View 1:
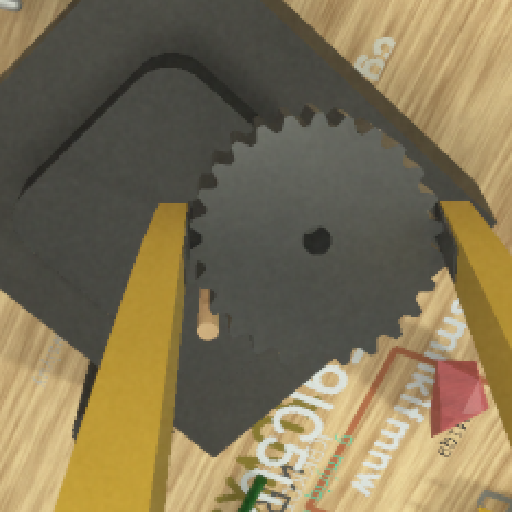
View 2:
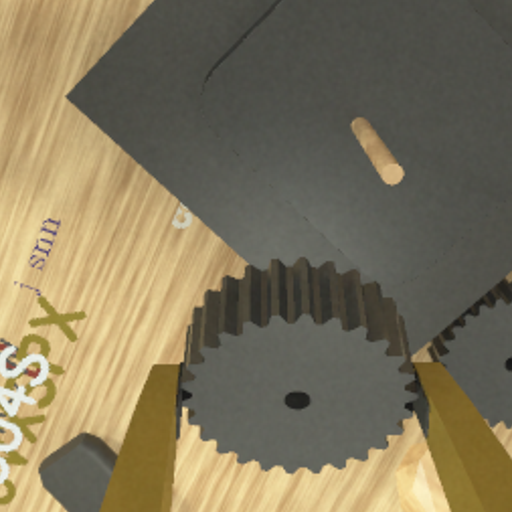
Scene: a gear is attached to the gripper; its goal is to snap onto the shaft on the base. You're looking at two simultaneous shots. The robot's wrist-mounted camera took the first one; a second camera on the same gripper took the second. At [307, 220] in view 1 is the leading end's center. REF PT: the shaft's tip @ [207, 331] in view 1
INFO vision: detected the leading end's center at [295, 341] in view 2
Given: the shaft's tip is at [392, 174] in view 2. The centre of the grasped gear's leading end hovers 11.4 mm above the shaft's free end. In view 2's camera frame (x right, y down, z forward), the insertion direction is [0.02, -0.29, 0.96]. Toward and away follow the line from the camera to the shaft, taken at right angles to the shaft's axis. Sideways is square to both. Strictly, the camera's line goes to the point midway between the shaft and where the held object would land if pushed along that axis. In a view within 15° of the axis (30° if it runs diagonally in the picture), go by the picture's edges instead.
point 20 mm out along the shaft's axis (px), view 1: [204, 388]
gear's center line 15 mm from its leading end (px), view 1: [315, 237]
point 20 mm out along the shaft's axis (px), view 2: [410, 201]
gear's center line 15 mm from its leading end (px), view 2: [297, 391]
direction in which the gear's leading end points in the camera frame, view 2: [0.05, -0.57, 0.82]
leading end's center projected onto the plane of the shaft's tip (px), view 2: [291, 319]
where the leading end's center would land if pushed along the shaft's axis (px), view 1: [303, 194]

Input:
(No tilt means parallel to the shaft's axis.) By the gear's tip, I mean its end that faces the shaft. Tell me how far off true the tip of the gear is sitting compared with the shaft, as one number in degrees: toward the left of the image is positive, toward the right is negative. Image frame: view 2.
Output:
-8°

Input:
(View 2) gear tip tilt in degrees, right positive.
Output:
8

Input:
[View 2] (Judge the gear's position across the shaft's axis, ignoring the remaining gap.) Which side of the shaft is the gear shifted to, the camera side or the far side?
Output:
The far side, 27.1 mm.

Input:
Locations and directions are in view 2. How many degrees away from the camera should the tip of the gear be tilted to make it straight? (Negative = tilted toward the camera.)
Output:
16°

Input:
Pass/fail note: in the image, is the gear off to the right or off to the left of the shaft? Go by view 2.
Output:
Off to the left
